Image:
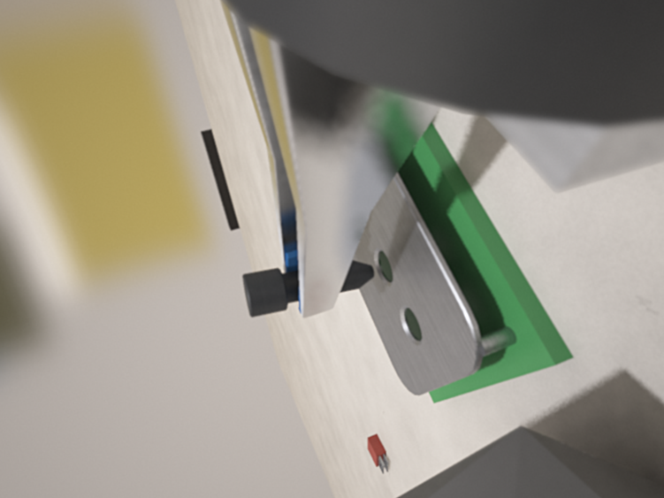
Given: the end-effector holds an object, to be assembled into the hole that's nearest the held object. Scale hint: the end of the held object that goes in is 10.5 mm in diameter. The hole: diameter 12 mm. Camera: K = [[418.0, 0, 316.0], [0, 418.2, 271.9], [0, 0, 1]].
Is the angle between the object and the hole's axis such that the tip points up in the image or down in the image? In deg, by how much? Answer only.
down, 7°
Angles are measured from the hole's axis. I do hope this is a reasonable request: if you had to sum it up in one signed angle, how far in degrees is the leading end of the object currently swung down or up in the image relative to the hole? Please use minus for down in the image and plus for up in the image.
-7°
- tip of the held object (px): (371, 271)
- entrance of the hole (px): (383, 267)
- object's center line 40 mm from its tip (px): (260, 293)
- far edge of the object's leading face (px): (369, 272)
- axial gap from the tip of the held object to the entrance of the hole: 4.5 mm
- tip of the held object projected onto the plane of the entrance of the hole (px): (383, 267)
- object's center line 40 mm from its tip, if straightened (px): (264, 307)
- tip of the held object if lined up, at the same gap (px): (372, 271)
